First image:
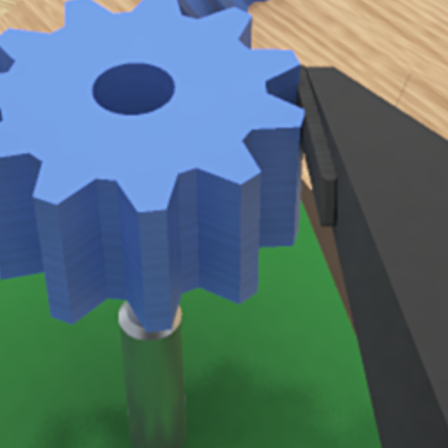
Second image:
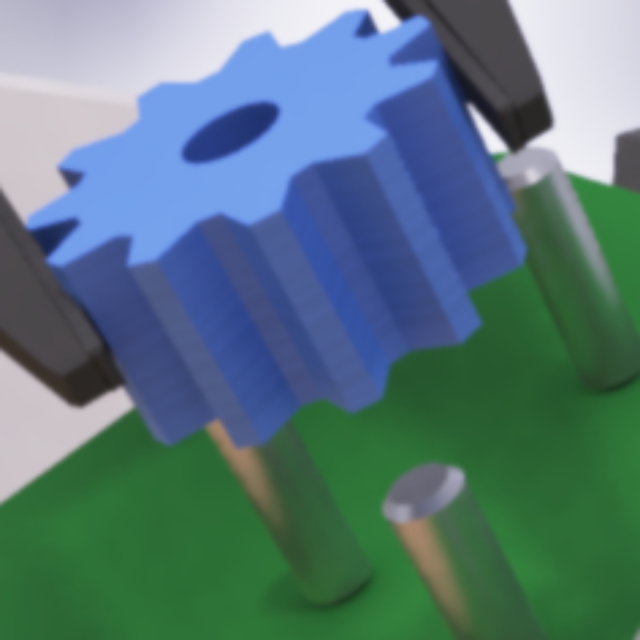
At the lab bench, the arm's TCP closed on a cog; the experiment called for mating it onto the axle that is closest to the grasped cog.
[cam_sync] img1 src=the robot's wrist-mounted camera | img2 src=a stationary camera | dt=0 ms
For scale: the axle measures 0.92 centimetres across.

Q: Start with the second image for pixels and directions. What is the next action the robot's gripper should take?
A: It's lined up and straight, so push it straight on.

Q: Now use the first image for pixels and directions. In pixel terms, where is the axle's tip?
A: x=149, y=309

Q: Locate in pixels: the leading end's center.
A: x=141, y=206

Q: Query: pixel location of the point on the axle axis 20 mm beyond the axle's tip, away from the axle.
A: x=143, y=212

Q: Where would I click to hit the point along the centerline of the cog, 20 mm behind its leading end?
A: x=133, y=90

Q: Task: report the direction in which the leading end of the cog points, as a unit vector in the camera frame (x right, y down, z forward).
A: [0.01, 0.77, 0.63]

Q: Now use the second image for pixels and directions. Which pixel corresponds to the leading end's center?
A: x=327, y=312

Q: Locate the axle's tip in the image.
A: x=418, y=484

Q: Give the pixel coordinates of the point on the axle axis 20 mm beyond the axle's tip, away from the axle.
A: x=332, y=324

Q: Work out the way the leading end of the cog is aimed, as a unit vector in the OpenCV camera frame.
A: [0.36, 0.70, 0.61]

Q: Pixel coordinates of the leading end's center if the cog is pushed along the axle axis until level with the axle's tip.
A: x=419, y=483

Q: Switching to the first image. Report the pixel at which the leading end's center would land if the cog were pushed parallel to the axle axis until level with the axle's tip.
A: x=148, y=310

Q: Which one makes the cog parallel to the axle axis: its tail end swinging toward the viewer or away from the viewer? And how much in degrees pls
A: 0.0 degrees
